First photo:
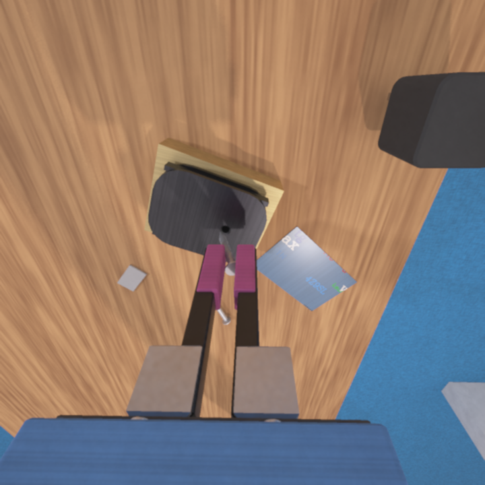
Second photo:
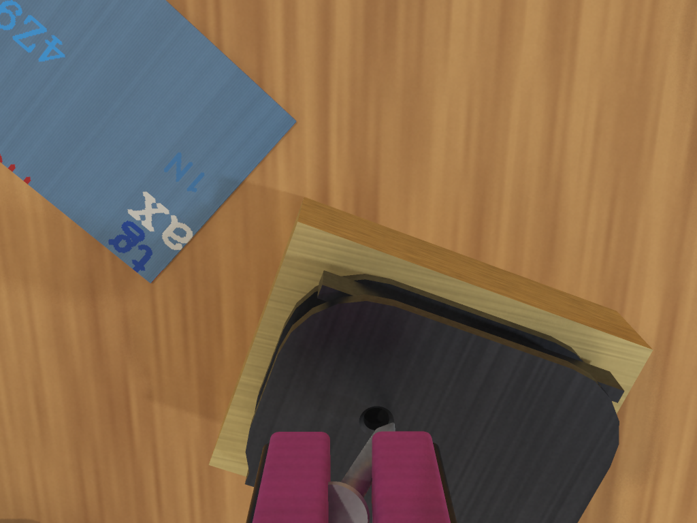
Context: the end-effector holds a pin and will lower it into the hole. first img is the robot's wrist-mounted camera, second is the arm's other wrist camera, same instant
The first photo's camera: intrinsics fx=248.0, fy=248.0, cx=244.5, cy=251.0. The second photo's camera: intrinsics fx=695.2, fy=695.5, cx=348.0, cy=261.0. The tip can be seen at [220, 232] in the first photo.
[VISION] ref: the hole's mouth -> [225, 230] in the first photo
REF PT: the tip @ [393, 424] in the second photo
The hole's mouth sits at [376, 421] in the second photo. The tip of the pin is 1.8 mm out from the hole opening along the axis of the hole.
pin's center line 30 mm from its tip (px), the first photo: [231, 262]
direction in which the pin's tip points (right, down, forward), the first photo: [-0.29, -0.63, 0.72]
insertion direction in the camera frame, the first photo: [0.02, -0.55, 0.83]
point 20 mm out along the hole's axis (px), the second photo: [380, 482]
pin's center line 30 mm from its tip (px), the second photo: [347, 497]
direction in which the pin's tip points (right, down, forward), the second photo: [0.31, -0.18, 0.94]
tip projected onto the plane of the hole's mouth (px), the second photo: [392, 419]
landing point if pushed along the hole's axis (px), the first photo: [220, 230]
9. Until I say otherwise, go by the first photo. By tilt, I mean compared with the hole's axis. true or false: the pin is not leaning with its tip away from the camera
true
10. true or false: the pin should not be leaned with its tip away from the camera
false
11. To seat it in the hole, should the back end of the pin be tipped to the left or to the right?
left
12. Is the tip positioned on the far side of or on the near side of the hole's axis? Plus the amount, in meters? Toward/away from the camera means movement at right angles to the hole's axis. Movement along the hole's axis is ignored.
far side, 0.0012 m
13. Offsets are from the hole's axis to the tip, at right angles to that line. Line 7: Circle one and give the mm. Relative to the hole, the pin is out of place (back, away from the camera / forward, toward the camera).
Back, away from the camera, 1.2 mm
